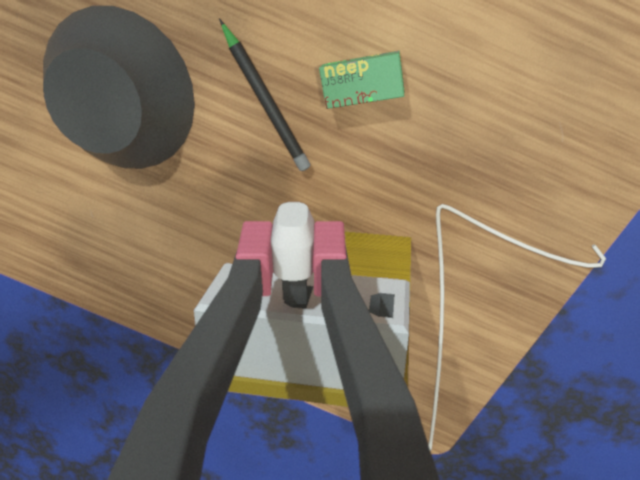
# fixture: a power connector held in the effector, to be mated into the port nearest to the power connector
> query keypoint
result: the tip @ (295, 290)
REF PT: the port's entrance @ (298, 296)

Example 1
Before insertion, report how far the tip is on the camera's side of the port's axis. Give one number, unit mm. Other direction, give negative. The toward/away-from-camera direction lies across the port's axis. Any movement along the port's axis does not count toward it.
5.0
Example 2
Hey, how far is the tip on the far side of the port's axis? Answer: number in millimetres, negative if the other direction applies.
-5.0
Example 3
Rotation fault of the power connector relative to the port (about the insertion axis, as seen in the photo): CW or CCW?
CCW
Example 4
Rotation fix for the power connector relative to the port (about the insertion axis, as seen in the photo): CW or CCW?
CW
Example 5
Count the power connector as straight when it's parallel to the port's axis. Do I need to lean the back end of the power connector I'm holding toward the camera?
No.
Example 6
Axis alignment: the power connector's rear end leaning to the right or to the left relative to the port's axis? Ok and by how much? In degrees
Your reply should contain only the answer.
left, 1°
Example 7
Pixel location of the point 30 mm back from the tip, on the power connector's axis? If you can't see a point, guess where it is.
(292, 217)
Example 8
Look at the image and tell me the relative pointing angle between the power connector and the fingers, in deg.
90°
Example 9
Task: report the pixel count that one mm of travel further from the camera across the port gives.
1.5
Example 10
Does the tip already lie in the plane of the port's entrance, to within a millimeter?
no
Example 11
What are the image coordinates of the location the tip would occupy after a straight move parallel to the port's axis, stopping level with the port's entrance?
(295, 303)
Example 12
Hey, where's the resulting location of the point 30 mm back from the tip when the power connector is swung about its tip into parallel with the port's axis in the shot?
(294, 211)
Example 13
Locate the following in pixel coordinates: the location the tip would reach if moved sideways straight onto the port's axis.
(298, 282)
